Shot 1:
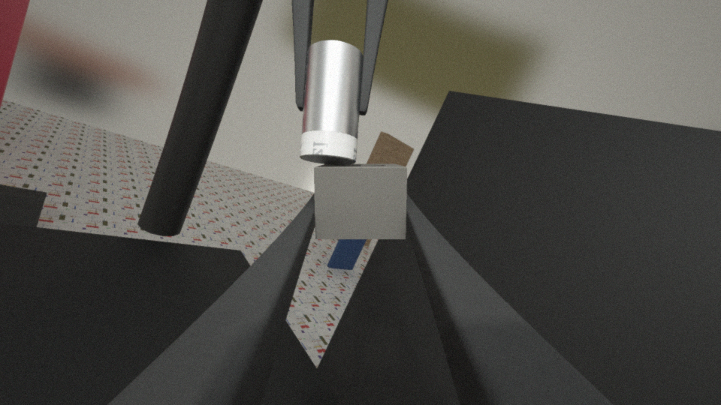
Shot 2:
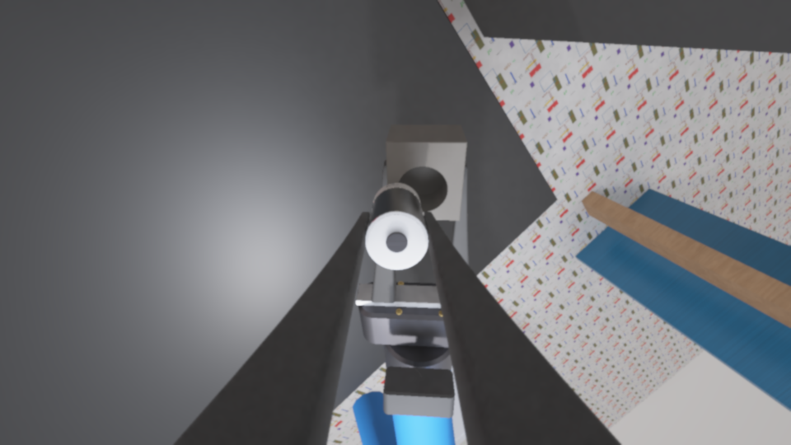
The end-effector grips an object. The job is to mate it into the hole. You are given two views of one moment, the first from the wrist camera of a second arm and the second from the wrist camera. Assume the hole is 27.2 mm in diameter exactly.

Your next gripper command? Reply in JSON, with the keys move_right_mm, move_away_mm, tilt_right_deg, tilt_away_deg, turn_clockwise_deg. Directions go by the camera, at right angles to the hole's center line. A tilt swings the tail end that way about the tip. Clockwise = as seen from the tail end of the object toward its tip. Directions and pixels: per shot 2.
{"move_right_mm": 13.3, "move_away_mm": -9.4, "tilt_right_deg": -3, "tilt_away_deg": 11, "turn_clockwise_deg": 0}
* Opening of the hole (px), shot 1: [358, 165]
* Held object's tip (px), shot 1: [328, 160]
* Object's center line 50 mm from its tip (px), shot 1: [335, 55]
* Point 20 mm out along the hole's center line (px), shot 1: [358, 123]
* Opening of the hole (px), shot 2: [422, 190]
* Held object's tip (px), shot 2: [396, 205]
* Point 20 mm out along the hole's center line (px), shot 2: [422, 207]
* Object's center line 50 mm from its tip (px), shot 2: [396, 241]
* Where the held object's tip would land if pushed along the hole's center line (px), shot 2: [397, 203]
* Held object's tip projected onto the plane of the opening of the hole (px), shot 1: [328, 166]
